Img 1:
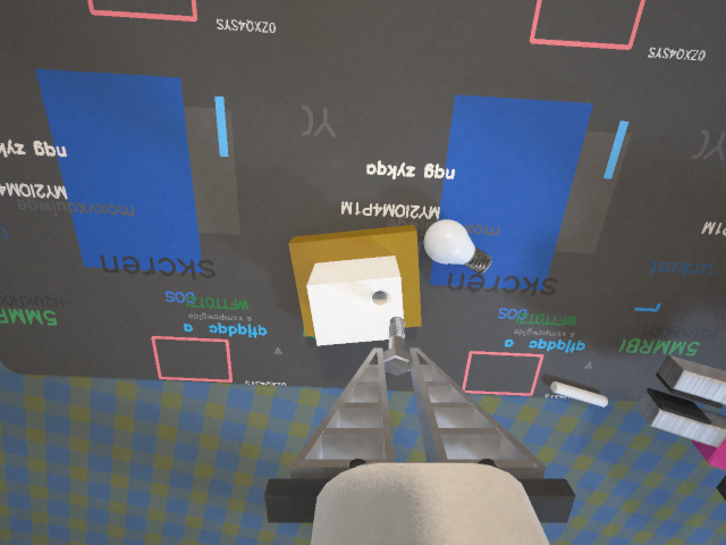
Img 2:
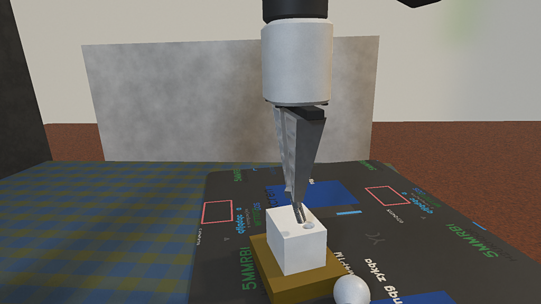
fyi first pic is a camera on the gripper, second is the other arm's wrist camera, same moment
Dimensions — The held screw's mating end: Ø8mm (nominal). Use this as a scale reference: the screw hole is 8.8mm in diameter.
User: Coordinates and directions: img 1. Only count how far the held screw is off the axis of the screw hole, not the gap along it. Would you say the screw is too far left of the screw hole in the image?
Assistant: No

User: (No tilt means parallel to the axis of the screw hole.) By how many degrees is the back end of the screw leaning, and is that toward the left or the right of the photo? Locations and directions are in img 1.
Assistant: 7.1°, toward the left.

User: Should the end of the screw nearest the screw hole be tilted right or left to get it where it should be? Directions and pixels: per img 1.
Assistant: left

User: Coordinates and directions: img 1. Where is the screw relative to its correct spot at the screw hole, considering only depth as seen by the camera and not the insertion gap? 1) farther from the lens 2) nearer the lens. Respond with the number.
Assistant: 1

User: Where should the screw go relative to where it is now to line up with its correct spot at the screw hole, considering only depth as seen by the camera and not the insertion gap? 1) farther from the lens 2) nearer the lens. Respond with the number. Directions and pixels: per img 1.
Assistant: 2

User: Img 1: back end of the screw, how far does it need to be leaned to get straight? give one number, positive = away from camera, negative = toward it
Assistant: -13.6°

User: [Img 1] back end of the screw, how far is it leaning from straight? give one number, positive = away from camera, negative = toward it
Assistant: +13.6°
